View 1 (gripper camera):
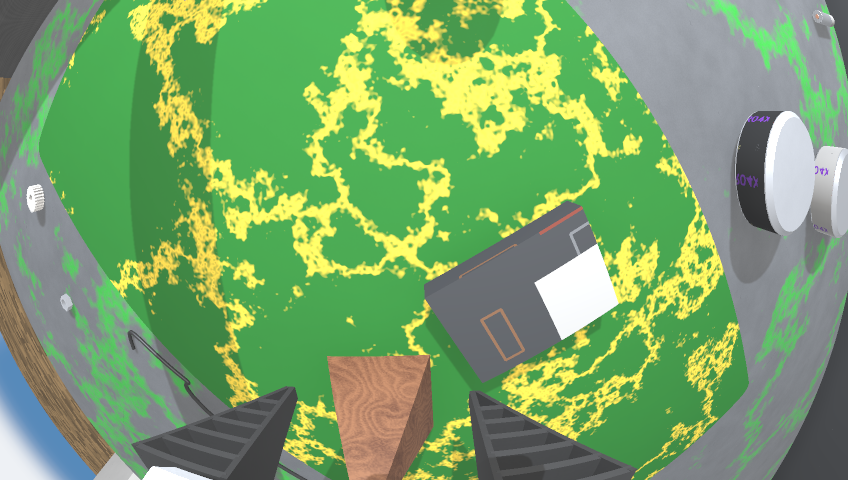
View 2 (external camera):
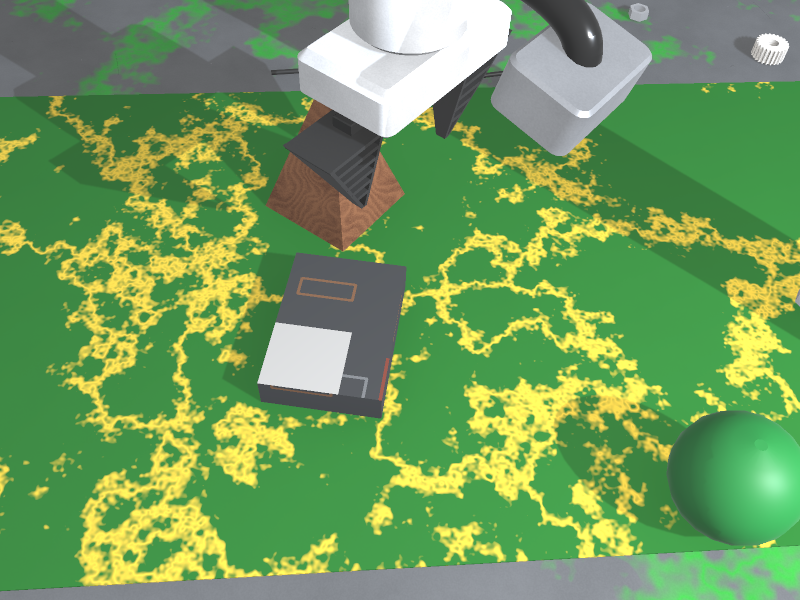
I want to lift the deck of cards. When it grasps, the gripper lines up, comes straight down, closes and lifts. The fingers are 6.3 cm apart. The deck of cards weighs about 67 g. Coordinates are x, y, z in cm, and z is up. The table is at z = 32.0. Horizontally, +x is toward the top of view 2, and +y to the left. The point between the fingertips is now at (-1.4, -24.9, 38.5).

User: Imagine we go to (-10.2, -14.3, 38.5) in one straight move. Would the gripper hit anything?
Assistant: No
